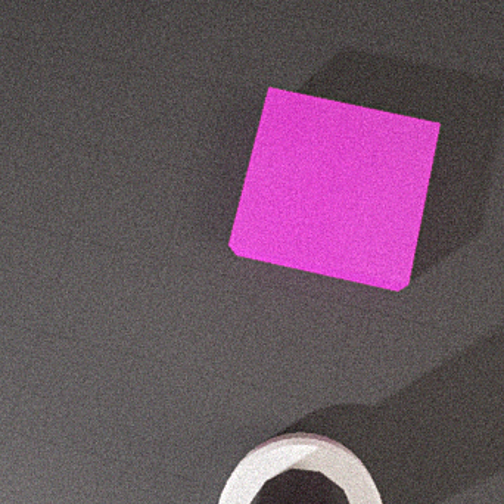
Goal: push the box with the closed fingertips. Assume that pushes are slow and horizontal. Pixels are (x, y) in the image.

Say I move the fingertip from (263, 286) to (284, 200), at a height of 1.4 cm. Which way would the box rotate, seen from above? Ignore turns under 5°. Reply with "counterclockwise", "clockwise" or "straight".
clockwise
